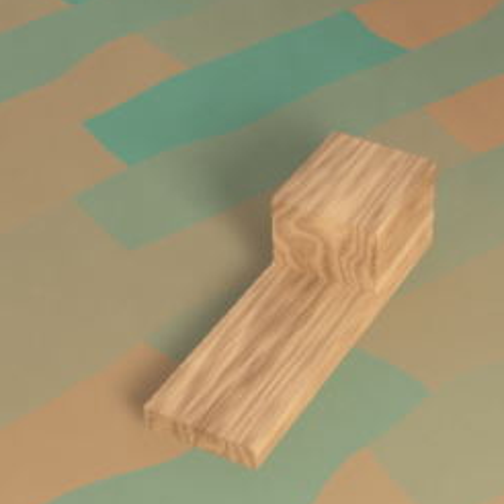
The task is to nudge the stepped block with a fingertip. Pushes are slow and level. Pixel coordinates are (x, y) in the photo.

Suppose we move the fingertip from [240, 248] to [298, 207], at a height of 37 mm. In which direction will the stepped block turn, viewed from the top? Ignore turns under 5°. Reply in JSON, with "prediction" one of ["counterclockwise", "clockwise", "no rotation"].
{"prediction": "clockwise"}
